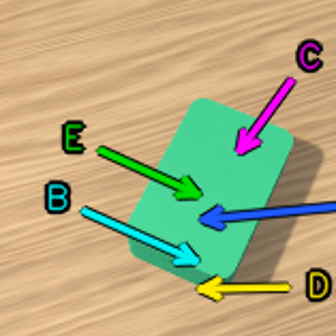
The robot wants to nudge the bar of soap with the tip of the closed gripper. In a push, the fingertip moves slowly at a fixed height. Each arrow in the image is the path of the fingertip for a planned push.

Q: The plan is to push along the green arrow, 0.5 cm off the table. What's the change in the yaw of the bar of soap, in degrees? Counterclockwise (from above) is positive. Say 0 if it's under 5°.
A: 0
